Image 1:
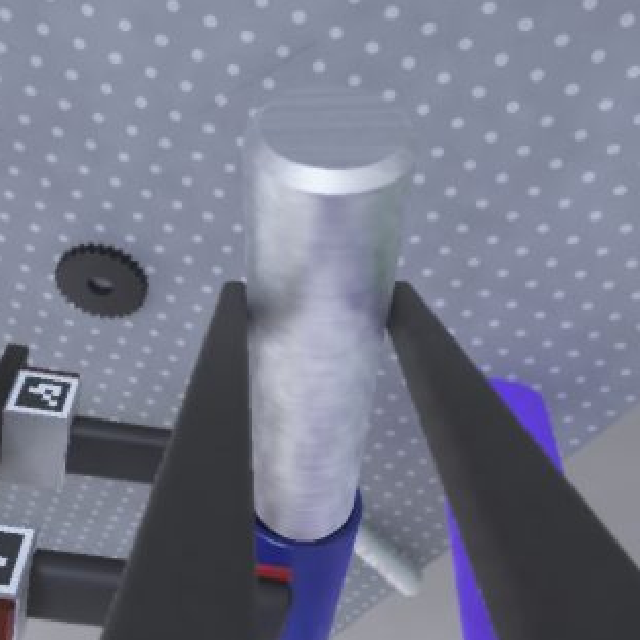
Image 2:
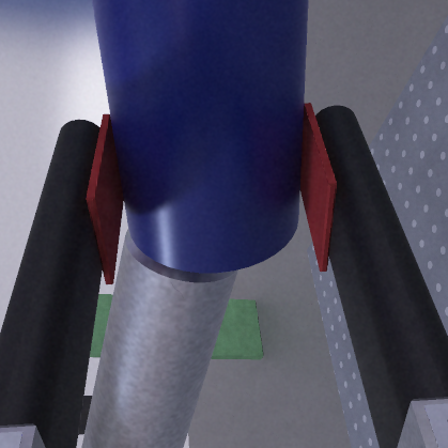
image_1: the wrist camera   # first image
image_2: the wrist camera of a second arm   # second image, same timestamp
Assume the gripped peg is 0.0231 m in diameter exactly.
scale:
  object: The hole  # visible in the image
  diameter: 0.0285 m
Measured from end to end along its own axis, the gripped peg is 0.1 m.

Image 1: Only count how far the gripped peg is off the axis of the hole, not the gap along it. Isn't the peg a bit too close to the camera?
Yes

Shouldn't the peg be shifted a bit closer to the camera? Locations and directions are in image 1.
No

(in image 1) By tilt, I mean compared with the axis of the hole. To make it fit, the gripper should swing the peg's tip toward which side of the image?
Left

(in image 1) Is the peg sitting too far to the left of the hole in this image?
No

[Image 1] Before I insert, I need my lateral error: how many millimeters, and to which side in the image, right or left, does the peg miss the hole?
2 mm, right

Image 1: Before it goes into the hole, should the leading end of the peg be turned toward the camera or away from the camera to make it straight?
toward
